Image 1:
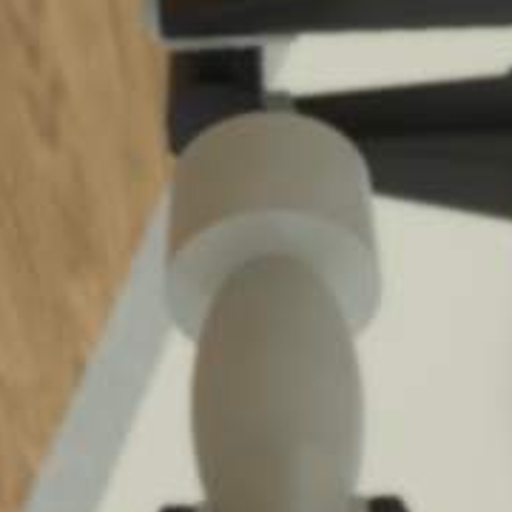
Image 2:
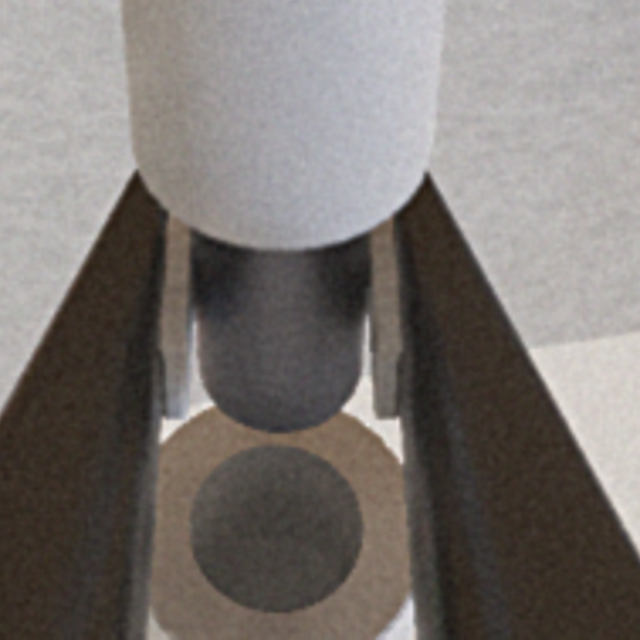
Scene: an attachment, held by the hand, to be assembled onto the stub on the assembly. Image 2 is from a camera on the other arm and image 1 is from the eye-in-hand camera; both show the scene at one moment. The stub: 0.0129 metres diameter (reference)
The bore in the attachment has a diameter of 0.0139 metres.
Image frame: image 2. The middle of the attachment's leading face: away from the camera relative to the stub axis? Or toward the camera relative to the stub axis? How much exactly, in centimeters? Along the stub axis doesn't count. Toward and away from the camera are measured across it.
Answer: Toward, 0.6 cm
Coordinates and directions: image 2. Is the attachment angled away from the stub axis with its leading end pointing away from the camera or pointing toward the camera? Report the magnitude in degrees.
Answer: Toward, 1°
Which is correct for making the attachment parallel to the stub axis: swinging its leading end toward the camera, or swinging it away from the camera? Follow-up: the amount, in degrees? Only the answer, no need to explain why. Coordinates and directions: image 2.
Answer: Away, 1°
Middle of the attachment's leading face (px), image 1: (269, 191)
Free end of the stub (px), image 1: (216, 124)
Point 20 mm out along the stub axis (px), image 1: (219, 232)
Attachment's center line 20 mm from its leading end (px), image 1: (274, 309)
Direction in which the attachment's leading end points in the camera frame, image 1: [-0.05, -0.66, 0.75]
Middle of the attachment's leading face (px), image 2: (276, 525)
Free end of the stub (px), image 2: (280, 358)
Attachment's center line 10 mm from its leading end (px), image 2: (272, 586)
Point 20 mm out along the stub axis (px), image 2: (279, 498)
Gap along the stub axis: 1.3 cm
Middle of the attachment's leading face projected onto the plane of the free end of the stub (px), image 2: (276, 429)
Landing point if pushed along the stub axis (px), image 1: (265, 121)
